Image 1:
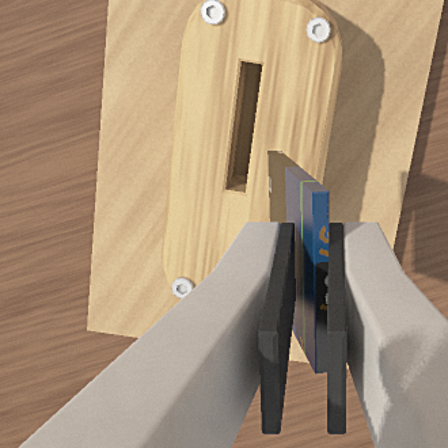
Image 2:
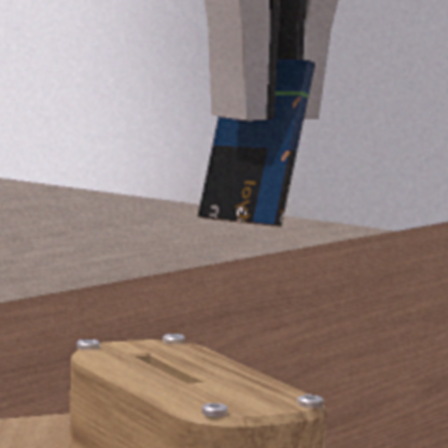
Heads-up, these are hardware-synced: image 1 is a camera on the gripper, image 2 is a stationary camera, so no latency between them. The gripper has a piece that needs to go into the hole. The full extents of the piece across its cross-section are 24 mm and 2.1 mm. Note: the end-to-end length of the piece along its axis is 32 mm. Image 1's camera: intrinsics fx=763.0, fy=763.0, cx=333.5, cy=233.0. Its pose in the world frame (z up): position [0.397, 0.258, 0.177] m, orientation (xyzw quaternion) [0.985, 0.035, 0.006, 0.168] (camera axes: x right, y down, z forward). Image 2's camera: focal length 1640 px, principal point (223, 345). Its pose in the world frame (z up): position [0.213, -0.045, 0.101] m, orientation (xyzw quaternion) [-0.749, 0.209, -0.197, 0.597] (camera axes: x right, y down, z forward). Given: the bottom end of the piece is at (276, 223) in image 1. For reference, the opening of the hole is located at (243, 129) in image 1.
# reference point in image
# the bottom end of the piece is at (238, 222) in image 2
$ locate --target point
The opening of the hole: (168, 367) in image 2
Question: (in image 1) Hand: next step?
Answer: Tilt the piece's tail end 14.5° left and 3.8° toward the bottom of the picture, pivoting on its leading end. Twist it 9.4° clockwise, as seen from its tail end. Shift the piece 8.4 mm left and 9.4 mm toward the top of the picture. Then slide it straight in.
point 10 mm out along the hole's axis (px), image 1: (237, 140)
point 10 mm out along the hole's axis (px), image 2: (170, 318)
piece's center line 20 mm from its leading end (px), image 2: (259, 121)
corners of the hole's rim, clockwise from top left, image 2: (132, 354), (150, 353), (208, 381), (189, 382)
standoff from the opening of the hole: 30.2 mm
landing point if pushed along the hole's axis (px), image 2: (230, 372)
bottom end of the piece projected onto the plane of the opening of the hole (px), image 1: (286, 175)
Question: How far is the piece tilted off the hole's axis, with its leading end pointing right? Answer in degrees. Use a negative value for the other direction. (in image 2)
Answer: -9.2
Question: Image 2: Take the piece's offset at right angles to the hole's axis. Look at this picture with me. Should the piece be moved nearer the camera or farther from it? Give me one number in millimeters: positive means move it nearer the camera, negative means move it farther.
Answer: -2.4 mm
